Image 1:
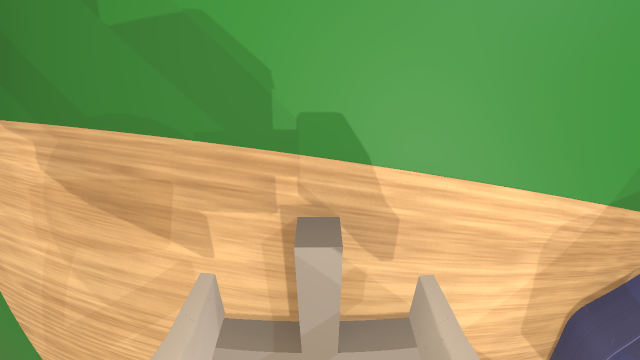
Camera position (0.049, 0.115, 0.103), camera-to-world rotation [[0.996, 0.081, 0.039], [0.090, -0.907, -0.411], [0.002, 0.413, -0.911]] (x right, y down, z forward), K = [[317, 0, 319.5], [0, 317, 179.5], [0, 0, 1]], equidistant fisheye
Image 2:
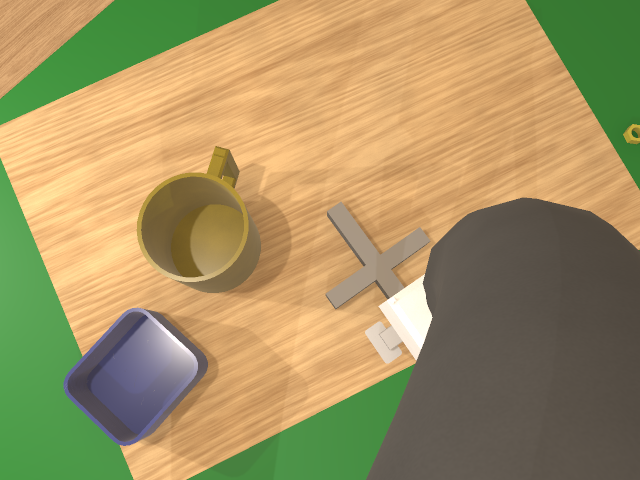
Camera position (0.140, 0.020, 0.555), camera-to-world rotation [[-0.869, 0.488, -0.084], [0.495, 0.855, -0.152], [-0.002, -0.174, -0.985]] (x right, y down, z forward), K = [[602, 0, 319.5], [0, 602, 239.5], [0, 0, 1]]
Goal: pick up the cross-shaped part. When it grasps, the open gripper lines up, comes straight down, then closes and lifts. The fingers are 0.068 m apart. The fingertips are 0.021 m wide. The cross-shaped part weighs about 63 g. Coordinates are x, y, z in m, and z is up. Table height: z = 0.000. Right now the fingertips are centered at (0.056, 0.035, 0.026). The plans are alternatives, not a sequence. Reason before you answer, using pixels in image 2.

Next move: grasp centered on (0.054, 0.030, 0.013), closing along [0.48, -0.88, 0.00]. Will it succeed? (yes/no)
Open fingertips: (378, 287) and (443, 327)
Their height above the table: 0.013 m
Way in: a finger hits the cross-shaped part at (379, 274).
Answer: no

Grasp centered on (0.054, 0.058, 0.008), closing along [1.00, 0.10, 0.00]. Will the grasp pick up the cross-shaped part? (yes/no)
Open fingertips: (394, 357) and (455, 313)
Their height above the table: 0.008 m
Way in: clear.
The fingers overlap it by 0.011 m from their tips.
Width at the pads: 0.015 m
Once gripped, the pads press on it head-on.
Weight: about 63 g
Center of mass: (377, 268), 0.067 m horizontally from the middle of where it's gripped
The pads can hold that.
Answer: yes

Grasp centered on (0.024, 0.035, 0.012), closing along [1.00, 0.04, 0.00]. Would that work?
Open fingertips: (410, 315) and (472, 276)
Their height above the table: 0.012 m
Way in: a finger hits the cross-shaped part at (400, 309).
Answer: No.
